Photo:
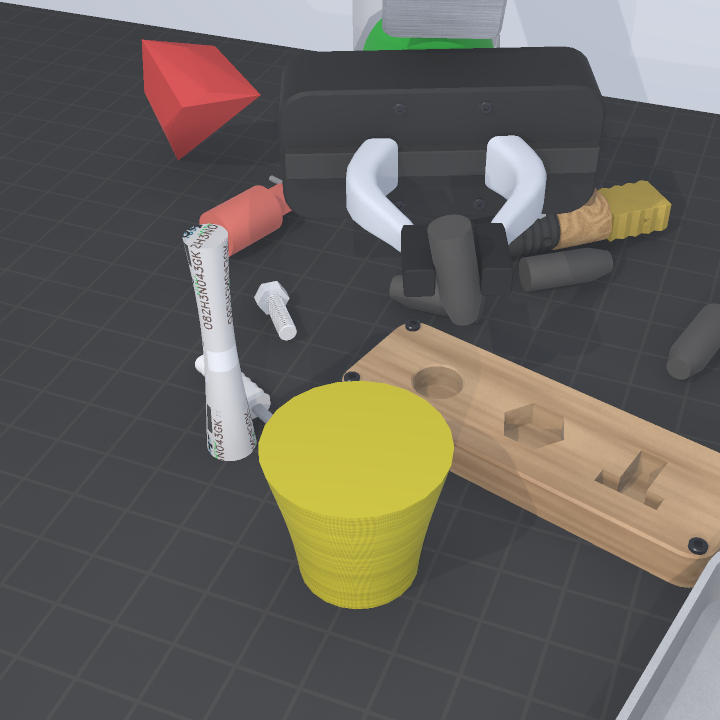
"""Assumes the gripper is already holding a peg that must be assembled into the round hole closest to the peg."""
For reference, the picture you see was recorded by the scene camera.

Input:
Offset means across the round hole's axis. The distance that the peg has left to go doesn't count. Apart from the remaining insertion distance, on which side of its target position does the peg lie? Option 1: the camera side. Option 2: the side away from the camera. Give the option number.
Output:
2
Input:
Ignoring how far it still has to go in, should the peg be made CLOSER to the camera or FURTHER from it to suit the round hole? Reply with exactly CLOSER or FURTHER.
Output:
CLOSER
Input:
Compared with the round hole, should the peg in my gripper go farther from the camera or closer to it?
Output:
It should go closer to the camera.
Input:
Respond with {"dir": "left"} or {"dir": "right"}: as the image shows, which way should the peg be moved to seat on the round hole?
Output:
{"dir": "left"}
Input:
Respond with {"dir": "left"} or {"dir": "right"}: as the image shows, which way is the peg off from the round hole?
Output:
{"dir": "right"}
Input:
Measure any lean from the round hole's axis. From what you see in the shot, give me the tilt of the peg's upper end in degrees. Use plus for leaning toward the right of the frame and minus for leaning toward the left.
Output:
-10°
